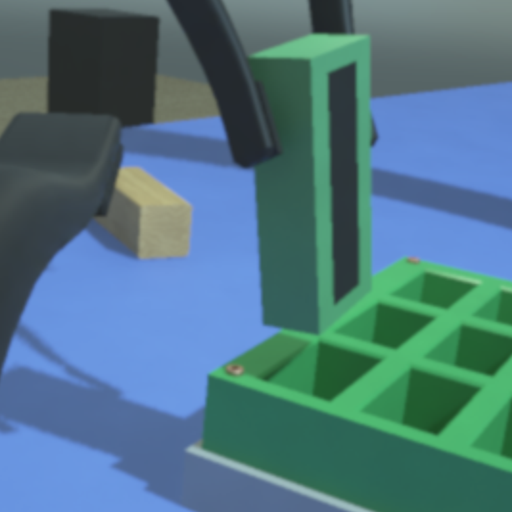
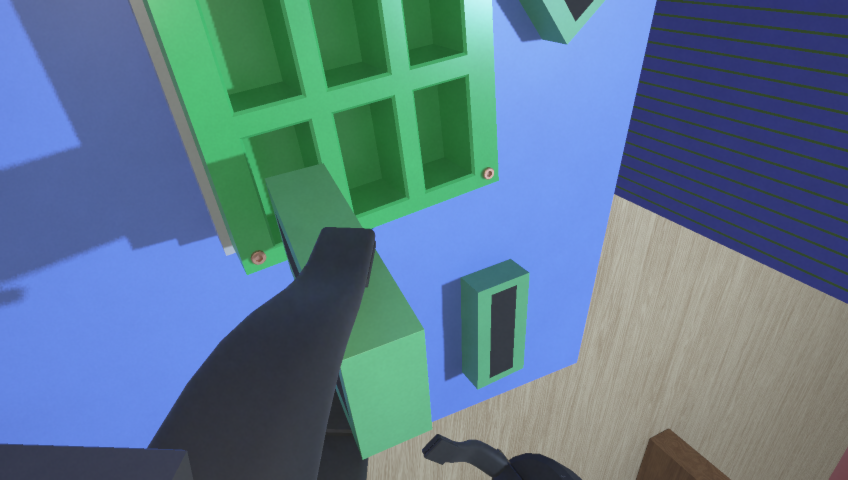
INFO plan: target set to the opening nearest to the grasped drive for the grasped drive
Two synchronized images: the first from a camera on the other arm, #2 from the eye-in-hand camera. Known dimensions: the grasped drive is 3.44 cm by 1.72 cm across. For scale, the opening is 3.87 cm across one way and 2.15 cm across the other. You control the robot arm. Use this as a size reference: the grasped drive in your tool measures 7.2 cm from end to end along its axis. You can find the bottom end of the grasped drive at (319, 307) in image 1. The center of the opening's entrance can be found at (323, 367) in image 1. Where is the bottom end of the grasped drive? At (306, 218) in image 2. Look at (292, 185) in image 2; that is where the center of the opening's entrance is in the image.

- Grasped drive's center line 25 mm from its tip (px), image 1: (316, 222)
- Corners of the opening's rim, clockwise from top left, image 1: (258, 377), (319, 338), (383, 356), (328, 400)
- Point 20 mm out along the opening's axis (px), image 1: (331, 302)
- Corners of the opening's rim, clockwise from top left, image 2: (243, 140), (309, 121), (333, 224), (276, 245)
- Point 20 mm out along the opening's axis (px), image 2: (311, 208)
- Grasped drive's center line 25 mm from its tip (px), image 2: (328, 266)
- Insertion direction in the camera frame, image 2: [-0.48, -0.43, 0.76]
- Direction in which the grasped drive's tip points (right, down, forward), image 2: [-0.40, -0.55, 0.73]
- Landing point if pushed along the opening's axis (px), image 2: (288, 196)
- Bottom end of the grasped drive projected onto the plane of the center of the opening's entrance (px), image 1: (311, 368)

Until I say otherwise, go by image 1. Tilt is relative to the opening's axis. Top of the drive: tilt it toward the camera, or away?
Away

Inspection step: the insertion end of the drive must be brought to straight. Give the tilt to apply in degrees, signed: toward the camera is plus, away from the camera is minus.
4°

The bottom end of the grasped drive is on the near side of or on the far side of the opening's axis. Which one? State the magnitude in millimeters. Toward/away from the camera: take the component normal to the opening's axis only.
2.2 mm to the near side

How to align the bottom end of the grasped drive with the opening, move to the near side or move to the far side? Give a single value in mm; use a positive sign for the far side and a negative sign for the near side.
+2.2

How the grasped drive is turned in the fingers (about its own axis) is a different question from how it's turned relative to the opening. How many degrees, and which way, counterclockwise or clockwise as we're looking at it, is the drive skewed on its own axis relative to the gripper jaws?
10 degrees counterclockwise

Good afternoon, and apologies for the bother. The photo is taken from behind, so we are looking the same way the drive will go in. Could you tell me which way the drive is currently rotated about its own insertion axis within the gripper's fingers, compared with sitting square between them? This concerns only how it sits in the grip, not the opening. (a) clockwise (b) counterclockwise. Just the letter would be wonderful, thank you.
b

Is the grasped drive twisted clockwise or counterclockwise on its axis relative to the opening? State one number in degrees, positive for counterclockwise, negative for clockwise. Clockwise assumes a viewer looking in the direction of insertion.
0

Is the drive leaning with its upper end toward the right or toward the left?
Its upper end is leaning toward the left.

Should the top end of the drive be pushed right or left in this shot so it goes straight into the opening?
Right.
